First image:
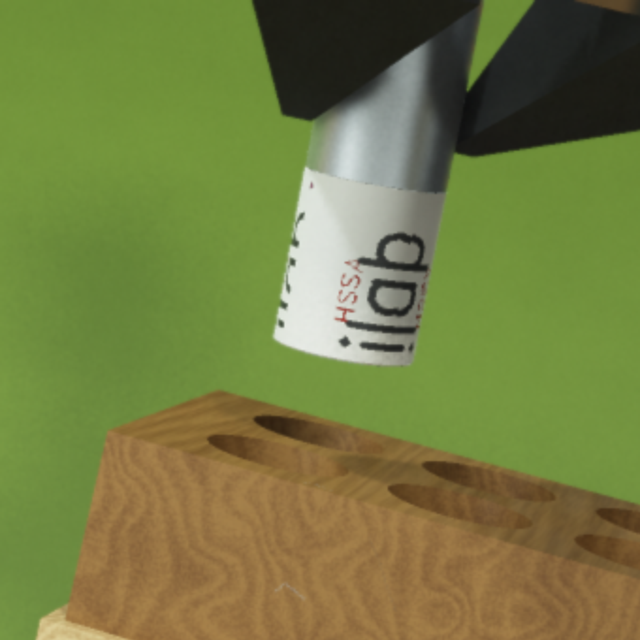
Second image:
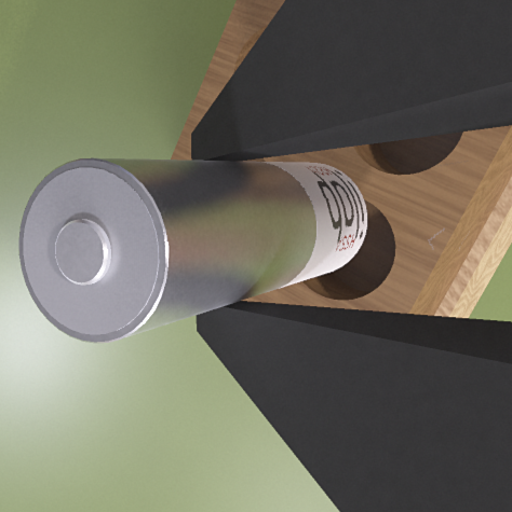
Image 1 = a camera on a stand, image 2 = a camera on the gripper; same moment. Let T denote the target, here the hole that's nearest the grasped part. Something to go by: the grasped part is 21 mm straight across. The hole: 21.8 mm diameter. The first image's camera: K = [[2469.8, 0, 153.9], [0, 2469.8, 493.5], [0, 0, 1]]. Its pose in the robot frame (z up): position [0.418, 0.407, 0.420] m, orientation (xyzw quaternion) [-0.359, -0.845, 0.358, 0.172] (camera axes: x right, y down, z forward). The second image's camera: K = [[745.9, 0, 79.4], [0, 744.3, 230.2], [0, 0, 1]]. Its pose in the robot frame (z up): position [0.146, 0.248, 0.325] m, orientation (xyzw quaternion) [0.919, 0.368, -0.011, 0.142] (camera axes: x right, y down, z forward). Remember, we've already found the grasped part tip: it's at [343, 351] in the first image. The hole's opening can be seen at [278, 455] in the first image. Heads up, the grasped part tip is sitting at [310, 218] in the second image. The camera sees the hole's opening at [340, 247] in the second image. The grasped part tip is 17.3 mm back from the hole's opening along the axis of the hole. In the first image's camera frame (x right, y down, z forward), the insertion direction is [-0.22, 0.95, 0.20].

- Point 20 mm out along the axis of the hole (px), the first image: [309, 325]
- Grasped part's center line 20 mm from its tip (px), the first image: [368, 218]
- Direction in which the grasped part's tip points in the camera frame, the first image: [-0.17, 0.96, 0.21]
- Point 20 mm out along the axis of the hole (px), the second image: [303, 250]
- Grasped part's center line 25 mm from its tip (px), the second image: [254, 227]
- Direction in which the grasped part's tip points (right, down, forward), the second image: [0.61, -0.07, 0.79]
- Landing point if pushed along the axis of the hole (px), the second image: [341, 218]
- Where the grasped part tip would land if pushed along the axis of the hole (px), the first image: [315, 462]
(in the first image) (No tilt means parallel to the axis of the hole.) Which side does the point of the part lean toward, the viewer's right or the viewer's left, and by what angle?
The viewer's right, 2.9°
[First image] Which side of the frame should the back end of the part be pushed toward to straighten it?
Right
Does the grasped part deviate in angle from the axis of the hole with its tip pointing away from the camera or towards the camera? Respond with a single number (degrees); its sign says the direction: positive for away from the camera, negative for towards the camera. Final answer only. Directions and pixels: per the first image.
1.0
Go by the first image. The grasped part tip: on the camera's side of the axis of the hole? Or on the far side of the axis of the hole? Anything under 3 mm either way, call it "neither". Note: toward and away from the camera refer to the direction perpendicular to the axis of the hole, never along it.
neither
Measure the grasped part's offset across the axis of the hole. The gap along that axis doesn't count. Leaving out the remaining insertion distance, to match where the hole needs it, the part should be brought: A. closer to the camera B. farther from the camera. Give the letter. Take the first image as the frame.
A
